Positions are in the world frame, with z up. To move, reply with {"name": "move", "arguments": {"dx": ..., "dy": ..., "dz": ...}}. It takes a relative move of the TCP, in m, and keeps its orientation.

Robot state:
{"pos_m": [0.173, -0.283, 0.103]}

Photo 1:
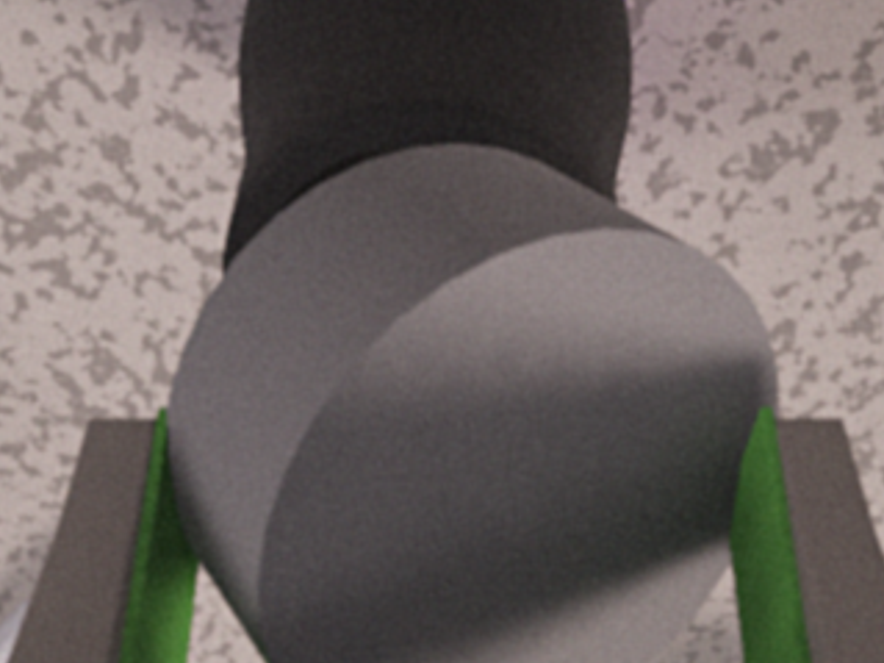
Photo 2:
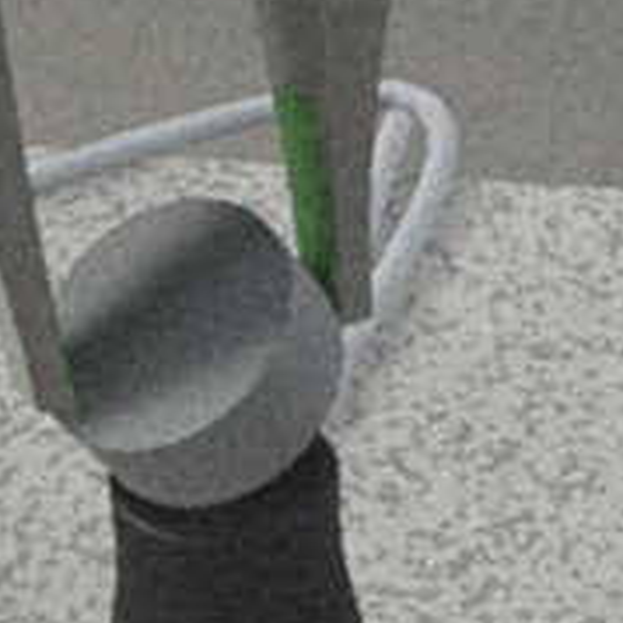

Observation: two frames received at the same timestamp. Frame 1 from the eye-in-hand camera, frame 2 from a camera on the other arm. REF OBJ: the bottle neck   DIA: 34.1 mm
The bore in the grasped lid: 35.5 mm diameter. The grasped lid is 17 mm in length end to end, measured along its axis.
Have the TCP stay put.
{"name": "move", "arguments": {"dx": 0.000, "dy": 0.000, "dz": 0.000}}
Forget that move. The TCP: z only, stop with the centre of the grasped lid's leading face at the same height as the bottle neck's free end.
{"name": "move", "arguments": {"dx": 0.000, "dy": 0.000, "dz": -0.016}}
